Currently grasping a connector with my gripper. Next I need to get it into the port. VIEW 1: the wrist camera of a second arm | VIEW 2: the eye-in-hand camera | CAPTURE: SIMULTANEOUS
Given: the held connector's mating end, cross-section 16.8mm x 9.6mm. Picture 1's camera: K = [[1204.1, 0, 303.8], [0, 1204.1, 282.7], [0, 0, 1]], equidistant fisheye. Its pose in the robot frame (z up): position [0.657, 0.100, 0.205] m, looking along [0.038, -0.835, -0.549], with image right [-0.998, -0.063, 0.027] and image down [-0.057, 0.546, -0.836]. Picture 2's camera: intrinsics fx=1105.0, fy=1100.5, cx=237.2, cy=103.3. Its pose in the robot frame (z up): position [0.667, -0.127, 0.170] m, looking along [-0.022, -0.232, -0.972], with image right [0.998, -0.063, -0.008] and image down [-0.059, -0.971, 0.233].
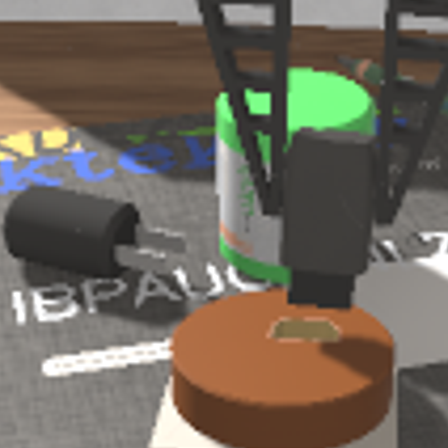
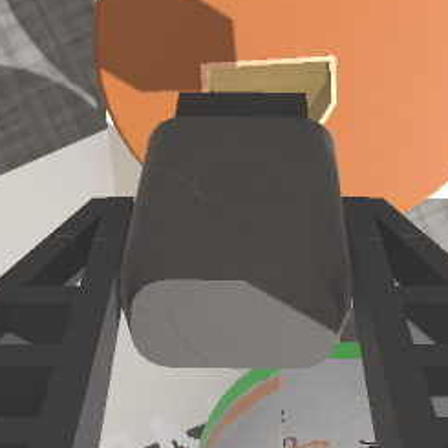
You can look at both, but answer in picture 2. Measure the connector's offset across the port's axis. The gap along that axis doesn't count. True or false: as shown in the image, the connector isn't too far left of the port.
False
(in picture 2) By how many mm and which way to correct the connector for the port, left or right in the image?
3.9 mm right
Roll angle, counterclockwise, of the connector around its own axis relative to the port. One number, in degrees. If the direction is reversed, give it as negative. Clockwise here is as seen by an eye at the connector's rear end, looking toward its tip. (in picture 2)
-4
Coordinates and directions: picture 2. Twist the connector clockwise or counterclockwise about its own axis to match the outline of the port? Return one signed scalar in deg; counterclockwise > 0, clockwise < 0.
4
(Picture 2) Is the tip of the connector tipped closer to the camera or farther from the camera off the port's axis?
closer
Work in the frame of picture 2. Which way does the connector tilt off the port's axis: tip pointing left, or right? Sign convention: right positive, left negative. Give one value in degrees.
1
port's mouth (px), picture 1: (305, 329)
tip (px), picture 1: (321, 301)
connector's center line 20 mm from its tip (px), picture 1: (326, 230)
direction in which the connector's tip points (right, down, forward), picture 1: [-0.06, 0.92, 0.38]
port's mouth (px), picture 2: (269, 98)
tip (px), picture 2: (242, 124)
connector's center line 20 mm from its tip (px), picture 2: (239, 196)
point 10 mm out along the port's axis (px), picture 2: (271, 122)
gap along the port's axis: 8.9 mm
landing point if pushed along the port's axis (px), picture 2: (242, 102)
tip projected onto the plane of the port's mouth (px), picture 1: (319, 329)
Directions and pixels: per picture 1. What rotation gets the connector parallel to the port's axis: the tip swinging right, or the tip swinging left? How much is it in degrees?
2° right
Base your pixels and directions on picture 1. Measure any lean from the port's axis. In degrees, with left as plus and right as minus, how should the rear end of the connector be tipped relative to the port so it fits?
+2°
